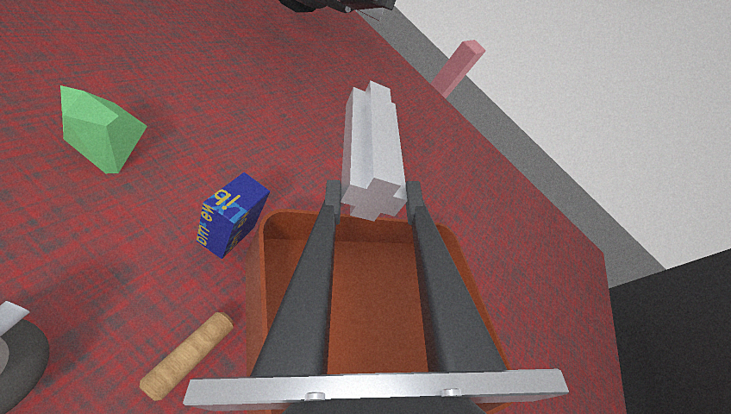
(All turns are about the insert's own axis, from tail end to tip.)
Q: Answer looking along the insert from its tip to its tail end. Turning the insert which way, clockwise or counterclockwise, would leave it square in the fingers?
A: Clockwise
